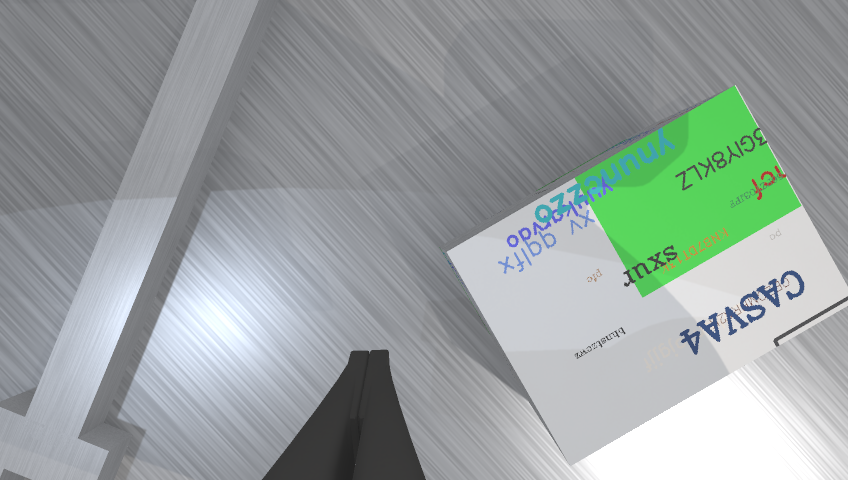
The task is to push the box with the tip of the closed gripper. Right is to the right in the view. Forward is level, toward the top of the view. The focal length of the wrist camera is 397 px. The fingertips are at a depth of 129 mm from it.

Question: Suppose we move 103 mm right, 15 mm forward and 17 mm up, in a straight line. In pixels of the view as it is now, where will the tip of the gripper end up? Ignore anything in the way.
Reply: (727, 338)

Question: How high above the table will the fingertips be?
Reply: 55 mm

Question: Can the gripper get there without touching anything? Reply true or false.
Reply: false
